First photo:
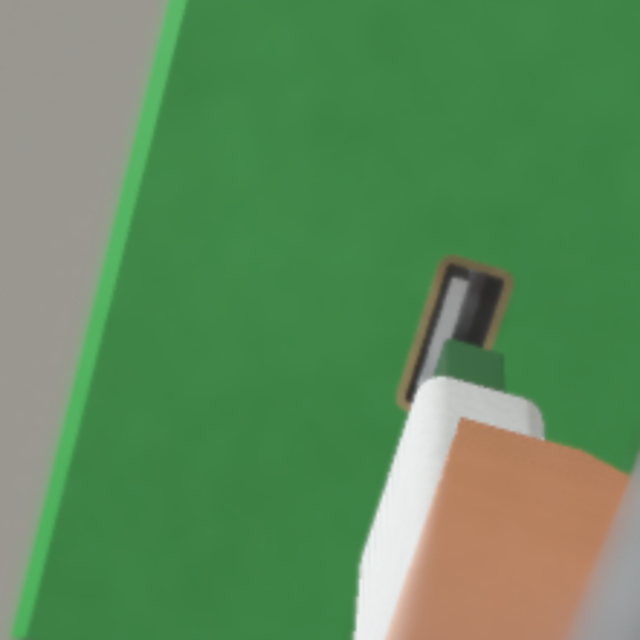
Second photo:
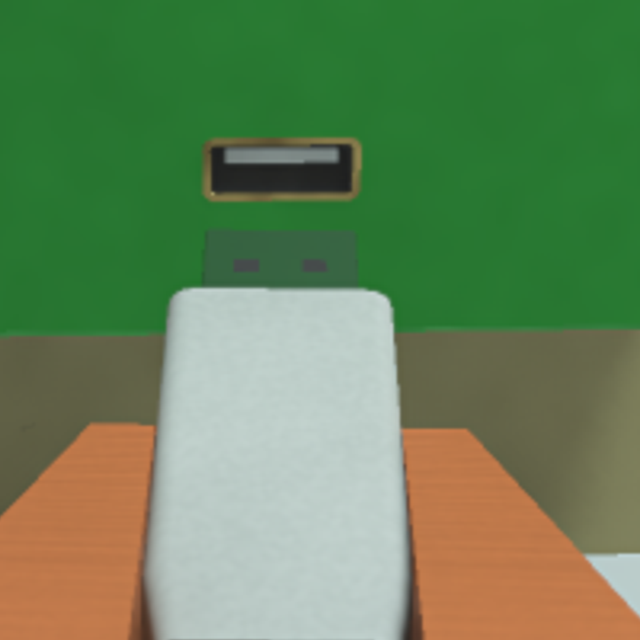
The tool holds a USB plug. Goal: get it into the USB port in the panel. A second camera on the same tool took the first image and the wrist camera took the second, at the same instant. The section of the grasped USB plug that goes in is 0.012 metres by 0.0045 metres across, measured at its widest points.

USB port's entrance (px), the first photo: (453, 341)
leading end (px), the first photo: (450, 416)
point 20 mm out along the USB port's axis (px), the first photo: (456, 439)
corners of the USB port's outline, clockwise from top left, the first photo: (447, 262), (506, 279), (459, 417), (403, 401)
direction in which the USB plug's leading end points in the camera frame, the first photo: [0.00, -0.46, 0.89]
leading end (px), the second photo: (280, 252)
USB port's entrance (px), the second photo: (281, 169)
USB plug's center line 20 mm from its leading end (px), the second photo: (278, 396)
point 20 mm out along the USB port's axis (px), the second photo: (291, 291)
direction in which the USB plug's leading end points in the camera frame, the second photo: [0.02, -0.45, 0.89]
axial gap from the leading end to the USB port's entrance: 14 mm
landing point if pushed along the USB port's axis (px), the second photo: (274, 167)
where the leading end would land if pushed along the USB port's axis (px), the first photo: (449, 347)

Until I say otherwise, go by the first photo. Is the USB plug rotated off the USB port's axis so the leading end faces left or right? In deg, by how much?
right, 1 deg

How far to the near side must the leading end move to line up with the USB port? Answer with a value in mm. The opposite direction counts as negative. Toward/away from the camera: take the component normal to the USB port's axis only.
1
